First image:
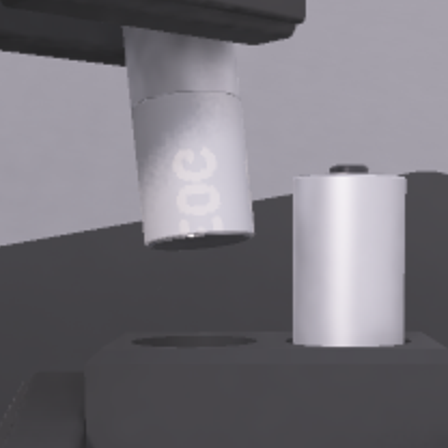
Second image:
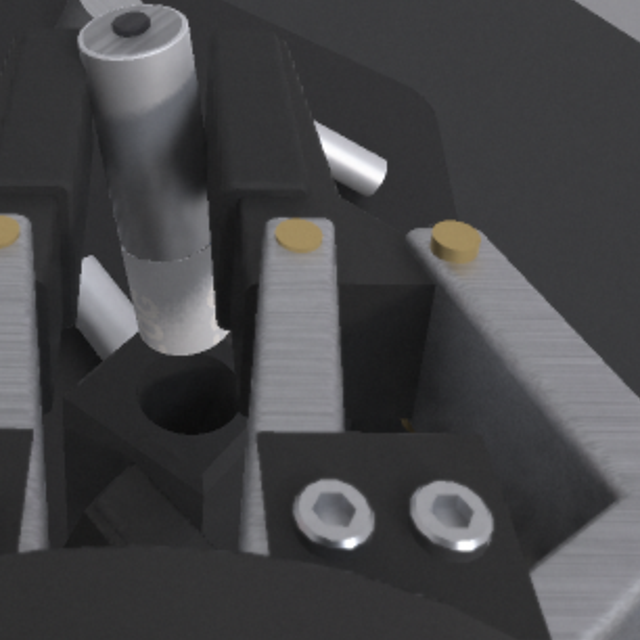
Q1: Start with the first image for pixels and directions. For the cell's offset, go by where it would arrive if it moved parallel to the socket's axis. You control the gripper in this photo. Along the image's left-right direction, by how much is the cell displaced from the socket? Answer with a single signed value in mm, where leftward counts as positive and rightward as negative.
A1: -1.0 mm
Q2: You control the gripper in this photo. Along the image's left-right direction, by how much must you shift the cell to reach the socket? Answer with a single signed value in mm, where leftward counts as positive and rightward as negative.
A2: +1.0 mm
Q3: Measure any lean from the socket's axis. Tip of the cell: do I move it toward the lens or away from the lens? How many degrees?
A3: Away from the lens, 8°
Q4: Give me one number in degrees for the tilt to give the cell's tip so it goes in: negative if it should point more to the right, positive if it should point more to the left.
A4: +5°
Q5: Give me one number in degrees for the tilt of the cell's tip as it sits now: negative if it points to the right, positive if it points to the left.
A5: -5°
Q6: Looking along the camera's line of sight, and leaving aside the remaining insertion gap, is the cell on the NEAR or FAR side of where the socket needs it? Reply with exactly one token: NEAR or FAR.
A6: FAR
